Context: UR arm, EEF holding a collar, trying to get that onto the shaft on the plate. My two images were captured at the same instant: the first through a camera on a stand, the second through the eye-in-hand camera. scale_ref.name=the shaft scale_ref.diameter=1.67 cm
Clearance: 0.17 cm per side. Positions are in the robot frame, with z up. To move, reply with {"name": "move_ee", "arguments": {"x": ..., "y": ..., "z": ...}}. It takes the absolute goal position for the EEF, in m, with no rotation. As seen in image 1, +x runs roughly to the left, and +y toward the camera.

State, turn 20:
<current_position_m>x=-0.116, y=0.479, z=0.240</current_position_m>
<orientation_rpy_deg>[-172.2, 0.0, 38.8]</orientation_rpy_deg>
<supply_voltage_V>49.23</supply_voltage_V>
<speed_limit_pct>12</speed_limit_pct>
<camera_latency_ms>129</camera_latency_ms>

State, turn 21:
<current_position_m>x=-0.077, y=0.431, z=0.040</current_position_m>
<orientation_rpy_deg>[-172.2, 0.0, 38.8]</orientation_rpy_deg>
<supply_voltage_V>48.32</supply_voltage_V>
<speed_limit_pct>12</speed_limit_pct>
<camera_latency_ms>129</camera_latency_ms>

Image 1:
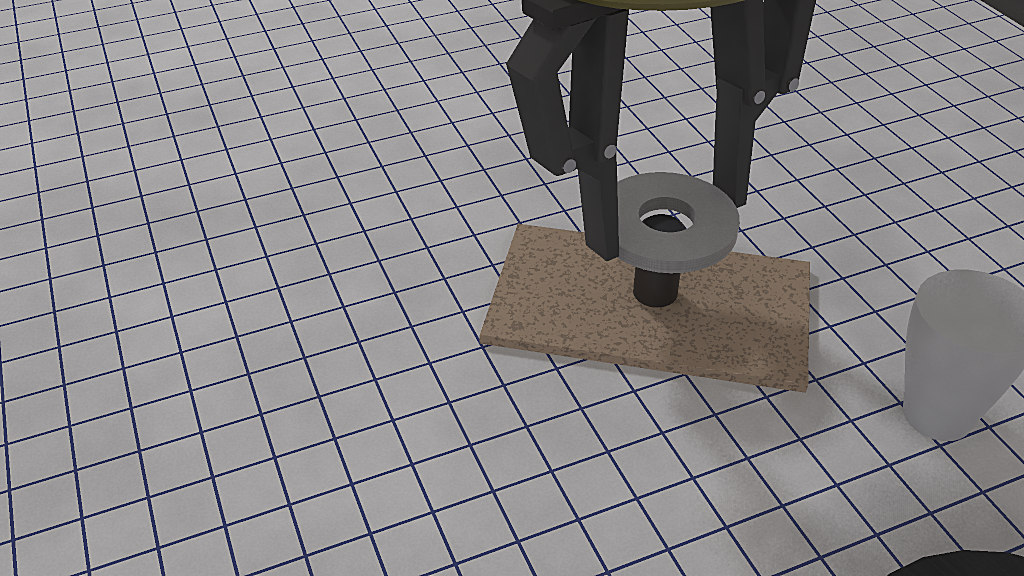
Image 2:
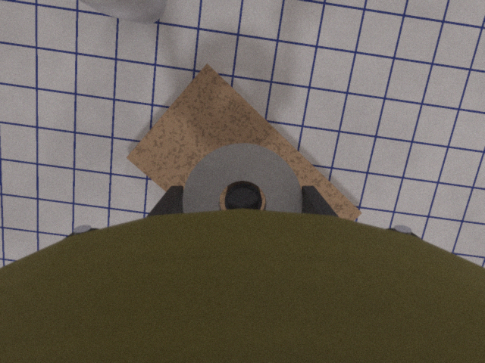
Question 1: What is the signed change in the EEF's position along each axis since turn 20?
x=0.039, y=-0.048, z=-0.200

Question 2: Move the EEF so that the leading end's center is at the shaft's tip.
{"name": "move_ee", "arguments": {"x": -0.076, "y": 0.430, "z": 0.040}}

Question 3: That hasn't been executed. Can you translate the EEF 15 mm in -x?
{"name": "move_ee", "arguments": {"x": -0.092, "y": 0.431, "z": 0.040}}
